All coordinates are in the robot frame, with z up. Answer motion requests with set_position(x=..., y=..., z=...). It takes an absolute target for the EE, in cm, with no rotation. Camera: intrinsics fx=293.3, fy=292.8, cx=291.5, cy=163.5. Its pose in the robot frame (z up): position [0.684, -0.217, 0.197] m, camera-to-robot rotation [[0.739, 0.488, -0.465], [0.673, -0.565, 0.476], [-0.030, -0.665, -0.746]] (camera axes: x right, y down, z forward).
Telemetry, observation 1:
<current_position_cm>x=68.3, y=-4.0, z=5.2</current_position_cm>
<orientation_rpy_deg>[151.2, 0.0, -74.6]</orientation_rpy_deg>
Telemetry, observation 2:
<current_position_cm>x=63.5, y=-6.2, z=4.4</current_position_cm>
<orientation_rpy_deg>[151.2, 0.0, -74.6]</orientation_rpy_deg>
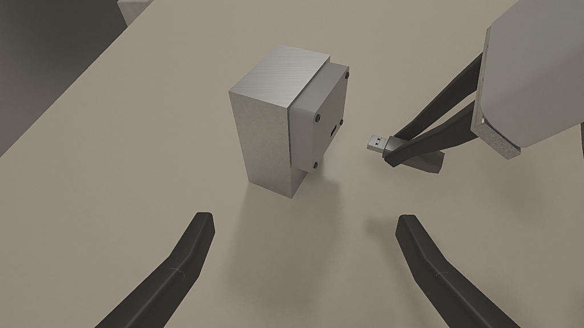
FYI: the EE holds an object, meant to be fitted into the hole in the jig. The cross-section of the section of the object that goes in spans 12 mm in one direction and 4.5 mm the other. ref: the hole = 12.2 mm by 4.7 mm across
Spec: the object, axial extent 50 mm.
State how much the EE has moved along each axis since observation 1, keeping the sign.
x=-4.8, y=-2.2, z=-0.8
